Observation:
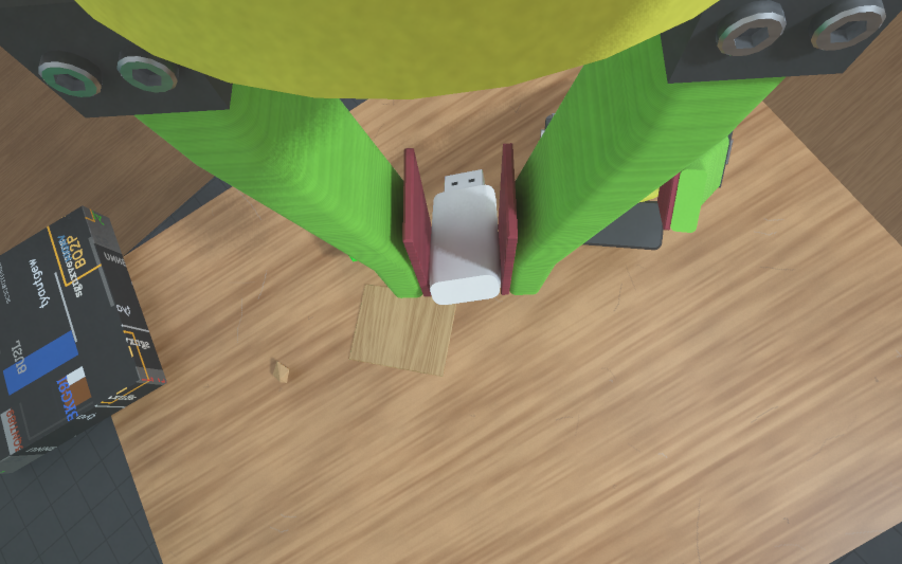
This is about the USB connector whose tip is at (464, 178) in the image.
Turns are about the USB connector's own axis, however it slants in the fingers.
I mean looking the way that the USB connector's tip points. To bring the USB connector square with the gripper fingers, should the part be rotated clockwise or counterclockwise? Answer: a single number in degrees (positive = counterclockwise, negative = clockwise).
-9
